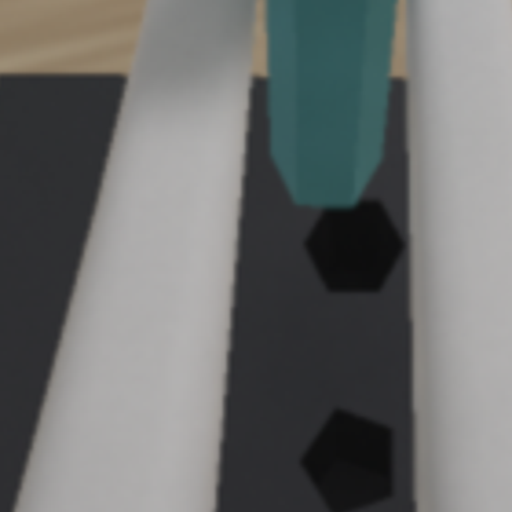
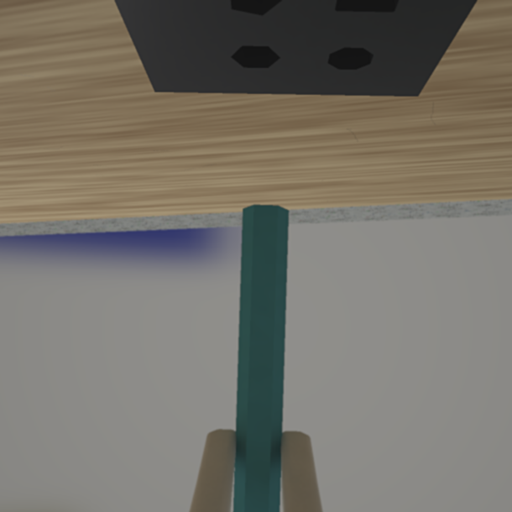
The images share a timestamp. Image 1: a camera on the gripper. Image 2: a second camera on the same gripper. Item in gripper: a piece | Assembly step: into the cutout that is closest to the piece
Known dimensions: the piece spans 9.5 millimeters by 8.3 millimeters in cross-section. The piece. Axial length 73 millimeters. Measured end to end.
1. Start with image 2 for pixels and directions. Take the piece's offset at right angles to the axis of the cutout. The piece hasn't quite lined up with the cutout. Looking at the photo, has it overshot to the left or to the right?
It has overshot to the right.

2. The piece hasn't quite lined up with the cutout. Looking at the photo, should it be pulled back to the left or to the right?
It should be pulled back to the left.

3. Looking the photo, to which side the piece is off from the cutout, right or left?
Right

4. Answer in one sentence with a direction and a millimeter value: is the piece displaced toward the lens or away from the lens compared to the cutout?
It is displaced 1 mm toward the lens.

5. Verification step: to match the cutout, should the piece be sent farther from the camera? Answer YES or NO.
YES

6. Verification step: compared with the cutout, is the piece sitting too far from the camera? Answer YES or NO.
NO
